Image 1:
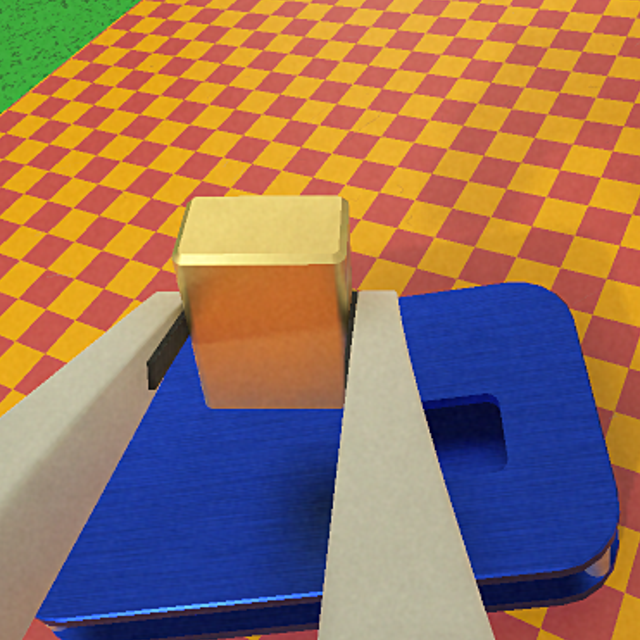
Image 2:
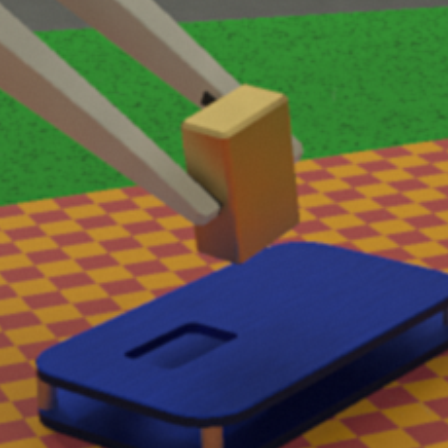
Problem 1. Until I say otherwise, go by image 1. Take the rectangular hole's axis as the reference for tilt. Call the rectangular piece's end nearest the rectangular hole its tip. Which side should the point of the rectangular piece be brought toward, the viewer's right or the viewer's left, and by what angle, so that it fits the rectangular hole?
The viewer's right, 10°
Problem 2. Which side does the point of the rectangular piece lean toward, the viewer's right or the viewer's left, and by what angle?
The viewer's left, 10°
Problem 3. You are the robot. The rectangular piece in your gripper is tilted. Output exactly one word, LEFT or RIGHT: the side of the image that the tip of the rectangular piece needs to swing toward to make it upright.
RIGHT
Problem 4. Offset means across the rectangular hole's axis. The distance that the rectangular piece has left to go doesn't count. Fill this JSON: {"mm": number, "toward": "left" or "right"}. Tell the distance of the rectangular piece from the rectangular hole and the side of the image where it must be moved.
{"mm": 22.1, "toward": "right"}
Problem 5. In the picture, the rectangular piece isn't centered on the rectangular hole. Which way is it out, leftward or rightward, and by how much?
Leftward, 22.1 mm
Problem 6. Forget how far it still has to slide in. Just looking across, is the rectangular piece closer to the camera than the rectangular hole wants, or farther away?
farther away
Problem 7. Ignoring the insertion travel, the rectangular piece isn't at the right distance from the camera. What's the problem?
It's too far from the camera.
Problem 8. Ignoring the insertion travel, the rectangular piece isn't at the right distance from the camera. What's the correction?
Bring it closer to the camera.
